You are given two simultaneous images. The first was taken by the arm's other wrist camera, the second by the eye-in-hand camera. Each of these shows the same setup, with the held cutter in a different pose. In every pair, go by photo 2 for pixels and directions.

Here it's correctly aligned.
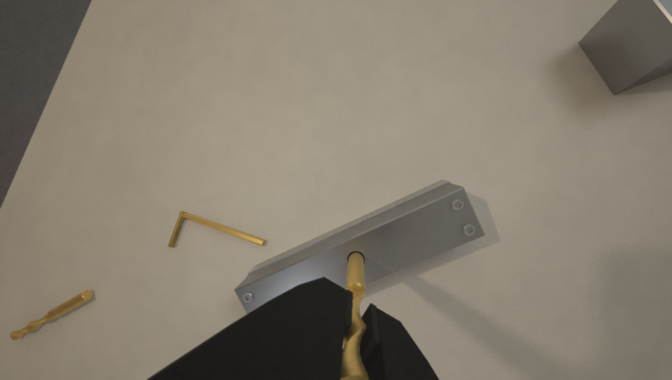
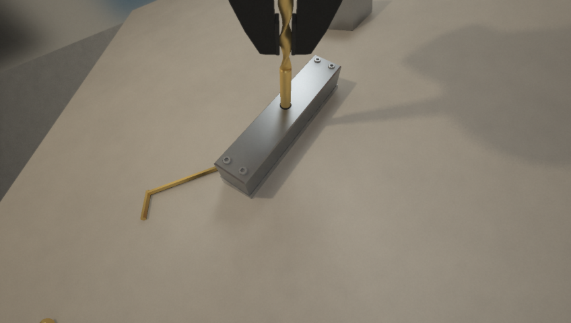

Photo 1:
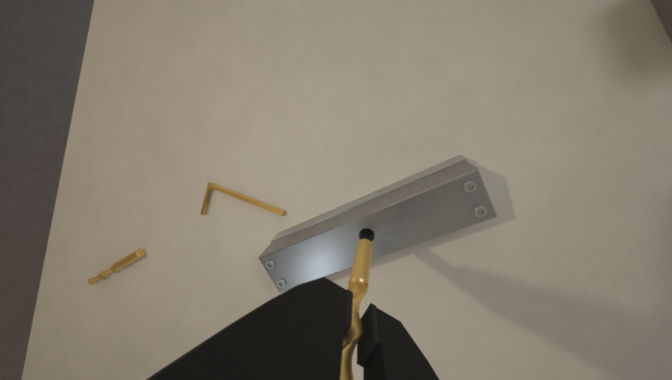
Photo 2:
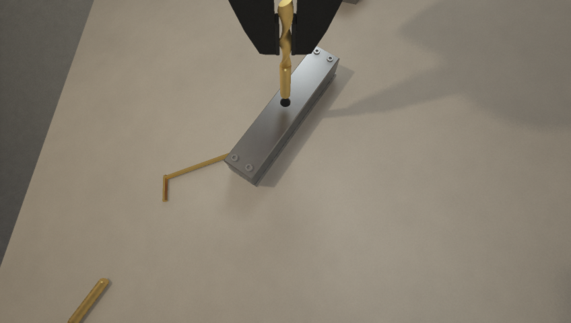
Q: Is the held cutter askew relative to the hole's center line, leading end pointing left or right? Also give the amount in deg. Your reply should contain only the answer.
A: left, 0.1°
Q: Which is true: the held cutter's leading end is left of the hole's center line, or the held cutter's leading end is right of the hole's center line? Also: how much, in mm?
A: left, 0.1 mm
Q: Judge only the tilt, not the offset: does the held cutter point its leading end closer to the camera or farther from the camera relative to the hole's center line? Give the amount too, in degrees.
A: closer, 0.2°
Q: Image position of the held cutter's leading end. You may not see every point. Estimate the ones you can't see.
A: (285, 94)
